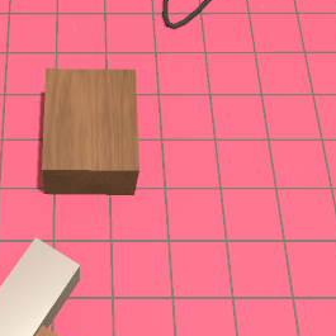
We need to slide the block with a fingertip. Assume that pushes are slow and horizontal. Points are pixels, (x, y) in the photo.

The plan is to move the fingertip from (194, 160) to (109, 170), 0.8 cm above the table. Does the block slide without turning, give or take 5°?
No
